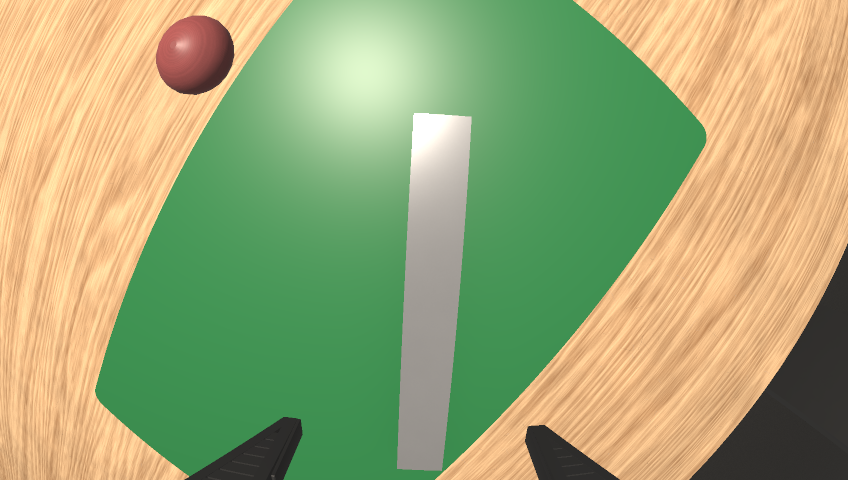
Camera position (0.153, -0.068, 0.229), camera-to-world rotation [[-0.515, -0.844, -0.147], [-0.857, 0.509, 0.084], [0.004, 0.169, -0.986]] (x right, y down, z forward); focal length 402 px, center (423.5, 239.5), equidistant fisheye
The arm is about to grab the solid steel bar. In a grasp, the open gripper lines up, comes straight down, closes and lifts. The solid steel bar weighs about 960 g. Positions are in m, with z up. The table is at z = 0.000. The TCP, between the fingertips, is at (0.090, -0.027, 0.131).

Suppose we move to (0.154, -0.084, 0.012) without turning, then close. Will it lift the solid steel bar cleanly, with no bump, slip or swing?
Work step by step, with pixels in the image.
Open fingertips: (382, 152) and (508, 157)
Their height above the table: 0.012 m
Way in: clear.
The fingers overlap it by 0.006 m from their tips.
Width at the pads: 0.030 m
Once gripped, the pads press on it head-on.
Weight: about 960 g
Center of mass: (429, 314), 0.091 m horizontally from the middle of where it's gripped
That's more twist than the pads can resist.
Answer: No
